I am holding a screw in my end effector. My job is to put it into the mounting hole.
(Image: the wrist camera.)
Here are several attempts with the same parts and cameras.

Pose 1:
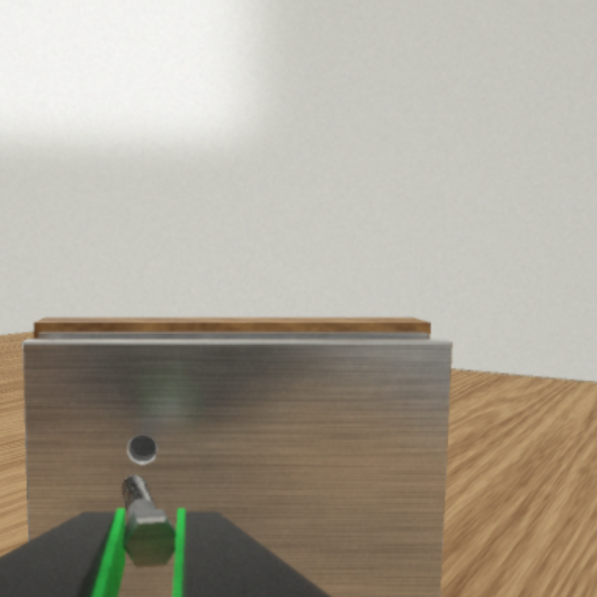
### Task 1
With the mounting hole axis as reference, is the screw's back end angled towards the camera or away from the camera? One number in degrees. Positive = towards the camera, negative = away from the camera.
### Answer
3
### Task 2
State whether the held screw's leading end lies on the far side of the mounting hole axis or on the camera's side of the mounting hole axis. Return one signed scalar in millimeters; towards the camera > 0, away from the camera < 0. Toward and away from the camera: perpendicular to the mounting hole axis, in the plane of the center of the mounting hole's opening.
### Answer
-1
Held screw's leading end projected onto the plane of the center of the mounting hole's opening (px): (141,455)
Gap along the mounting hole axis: 22 mm

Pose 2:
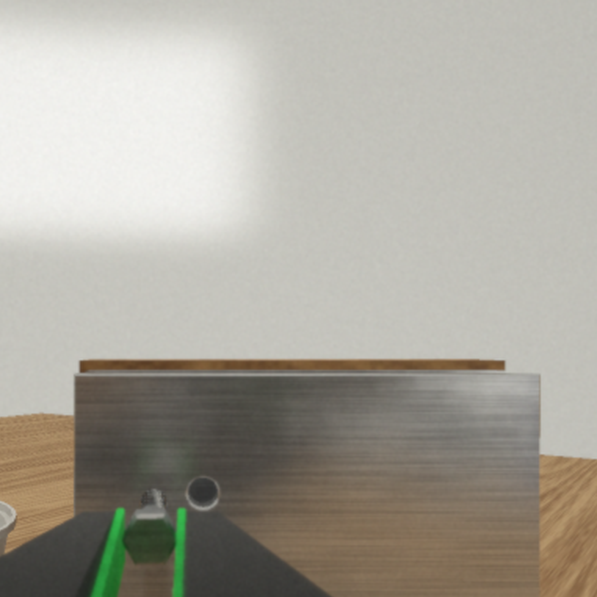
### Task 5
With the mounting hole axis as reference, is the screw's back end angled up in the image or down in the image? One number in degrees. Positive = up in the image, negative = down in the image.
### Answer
0
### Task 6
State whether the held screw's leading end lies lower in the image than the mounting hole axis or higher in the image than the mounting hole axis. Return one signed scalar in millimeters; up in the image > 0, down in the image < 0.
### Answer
0
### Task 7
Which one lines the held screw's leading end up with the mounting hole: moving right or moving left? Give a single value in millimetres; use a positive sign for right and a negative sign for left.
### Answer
9
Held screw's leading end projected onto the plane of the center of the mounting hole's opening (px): (155,495)
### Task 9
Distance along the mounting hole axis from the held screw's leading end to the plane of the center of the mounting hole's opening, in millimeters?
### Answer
Hard to tell when looking along the axis: about 0 to 15 mm. A look from the side would settle it.

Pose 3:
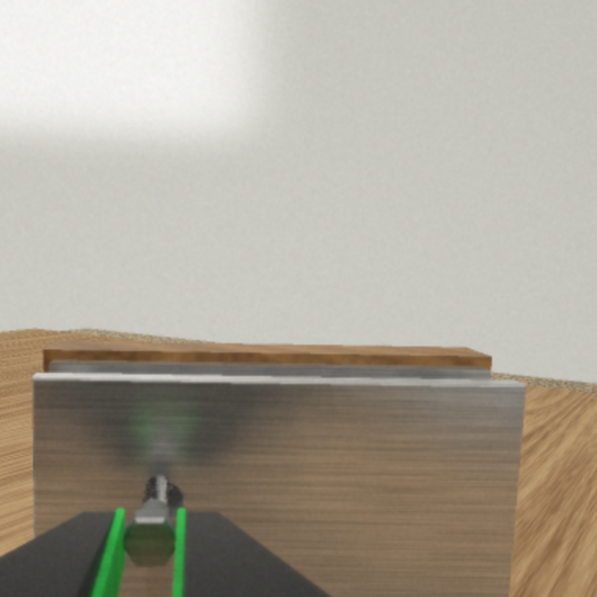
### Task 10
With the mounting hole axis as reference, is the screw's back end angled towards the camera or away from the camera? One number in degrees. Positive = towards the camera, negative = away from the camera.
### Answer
1
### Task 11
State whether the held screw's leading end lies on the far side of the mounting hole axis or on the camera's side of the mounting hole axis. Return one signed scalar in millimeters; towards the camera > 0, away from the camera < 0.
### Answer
3
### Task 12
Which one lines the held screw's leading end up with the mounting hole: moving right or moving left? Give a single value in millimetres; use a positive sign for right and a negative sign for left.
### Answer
2
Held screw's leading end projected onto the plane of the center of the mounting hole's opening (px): (158,486)
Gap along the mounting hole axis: 0 mm

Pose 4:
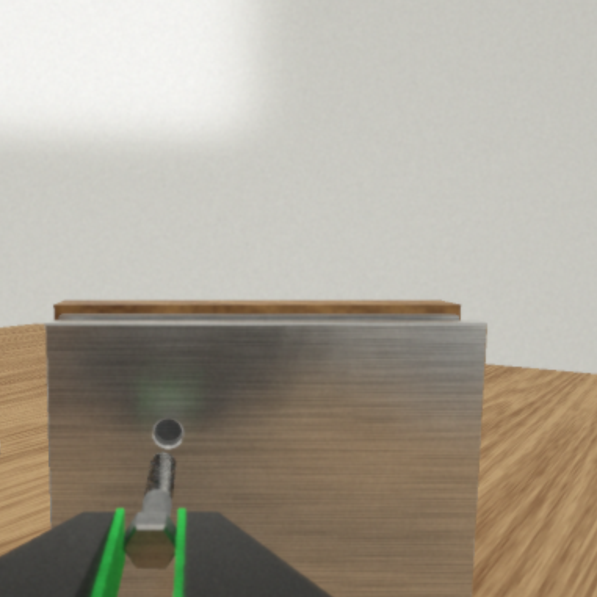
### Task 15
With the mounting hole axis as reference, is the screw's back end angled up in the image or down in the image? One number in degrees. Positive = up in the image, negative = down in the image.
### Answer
-11
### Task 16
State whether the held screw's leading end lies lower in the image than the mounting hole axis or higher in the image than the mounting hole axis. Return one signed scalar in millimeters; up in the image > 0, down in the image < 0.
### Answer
-1
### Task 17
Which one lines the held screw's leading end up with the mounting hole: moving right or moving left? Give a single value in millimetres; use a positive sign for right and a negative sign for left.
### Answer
0
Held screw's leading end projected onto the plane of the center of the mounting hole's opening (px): (166,438)
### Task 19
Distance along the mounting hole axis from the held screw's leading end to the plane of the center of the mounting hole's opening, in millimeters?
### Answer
Hard to tell when looking along the axis: about 12 to 28 mm. A look from the side would settle it.

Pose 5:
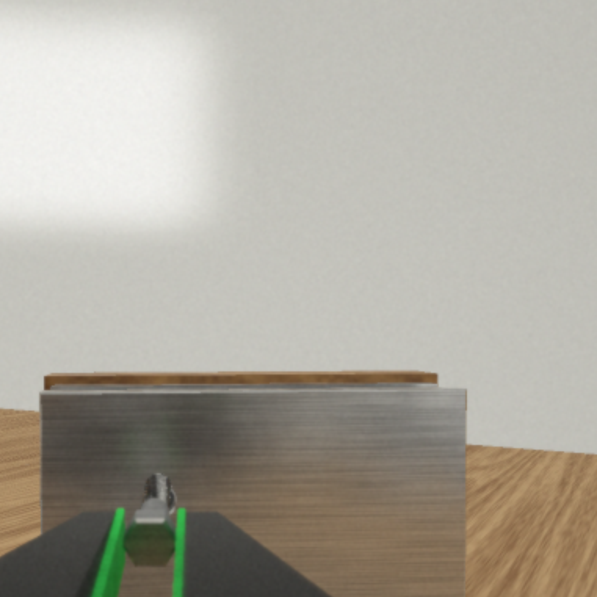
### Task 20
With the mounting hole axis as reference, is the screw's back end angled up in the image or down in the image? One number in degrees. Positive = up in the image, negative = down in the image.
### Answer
-7
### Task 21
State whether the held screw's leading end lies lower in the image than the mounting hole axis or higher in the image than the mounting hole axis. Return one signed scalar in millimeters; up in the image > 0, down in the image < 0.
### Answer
7
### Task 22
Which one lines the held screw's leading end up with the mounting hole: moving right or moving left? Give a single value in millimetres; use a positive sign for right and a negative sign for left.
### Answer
1
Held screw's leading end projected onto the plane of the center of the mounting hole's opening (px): (157,468)
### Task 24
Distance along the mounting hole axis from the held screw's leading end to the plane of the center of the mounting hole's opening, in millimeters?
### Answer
Hard to tell when looking along the axis: about 11 to 28 mm. A look from the side would settle it.

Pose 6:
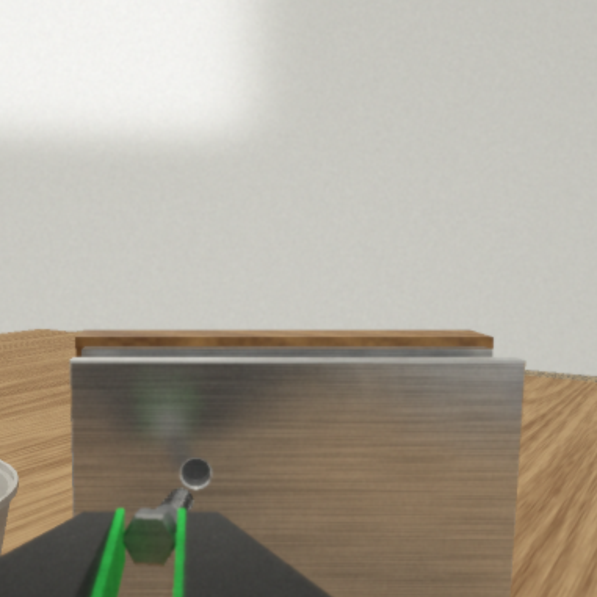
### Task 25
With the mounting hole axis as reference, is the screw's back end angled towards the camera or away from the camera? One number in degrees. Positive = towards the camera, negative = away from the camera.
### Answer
7
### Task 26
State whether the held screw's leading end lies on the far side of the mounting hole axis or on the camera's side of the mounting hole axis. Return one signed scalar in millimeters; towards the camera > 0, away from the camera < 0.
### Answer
-1
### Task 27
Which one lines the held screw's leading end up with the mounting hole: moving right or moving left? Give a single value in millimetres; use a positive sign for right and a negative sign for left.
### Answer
3
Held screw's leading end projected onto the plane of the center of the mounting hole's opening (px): (181,479)
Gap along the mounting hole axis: 13 mm

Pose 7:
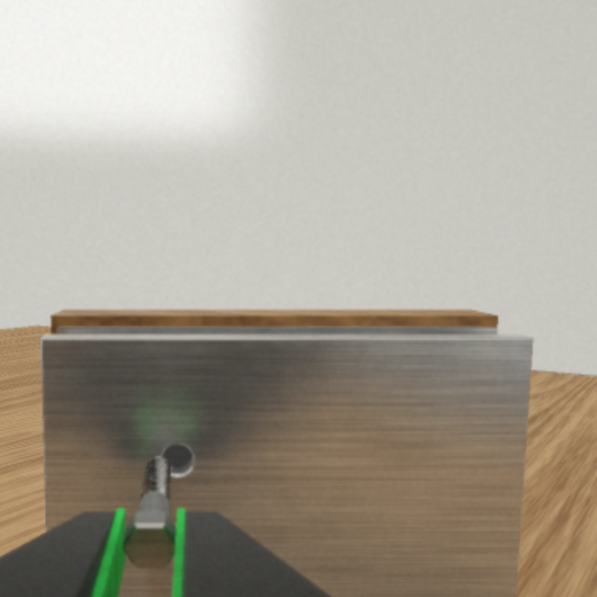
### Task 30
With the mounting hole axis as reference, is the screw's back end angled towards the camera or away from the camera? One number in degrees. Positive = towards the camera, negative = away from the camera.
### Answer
-8
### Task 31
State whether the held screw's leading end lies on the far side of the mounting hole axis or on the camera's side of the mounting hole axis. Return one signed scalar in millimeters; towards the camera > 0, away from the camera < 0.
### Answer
-1
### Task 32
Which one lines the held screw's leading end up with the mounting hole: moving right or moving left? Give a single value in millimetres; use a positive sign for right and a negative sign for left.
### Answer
3
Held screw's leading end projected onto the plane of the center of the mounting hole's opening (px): (159,464)
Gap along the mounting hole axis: 2 mm

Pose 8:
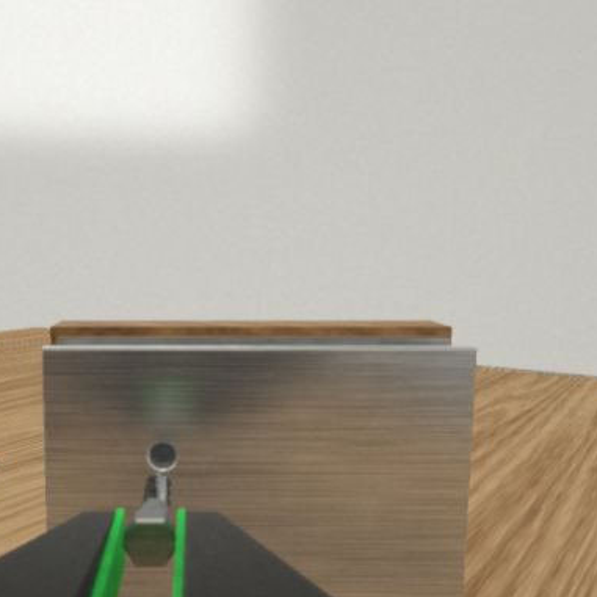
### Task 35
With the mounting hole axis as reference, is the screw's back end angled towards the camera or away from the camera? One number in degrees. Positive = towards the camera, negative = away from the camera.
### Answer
0
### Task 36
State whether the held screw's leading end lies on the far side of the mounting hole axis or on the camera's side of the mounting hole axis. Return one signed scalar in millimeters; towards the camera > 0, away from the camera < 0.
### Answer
0
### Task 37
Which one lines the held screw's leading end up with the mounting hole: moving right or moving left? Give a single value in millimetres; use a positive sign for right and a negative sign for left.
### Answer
0
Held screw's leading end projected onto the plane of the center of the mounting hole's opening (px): (162,456)
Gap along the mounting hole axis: 19 mm
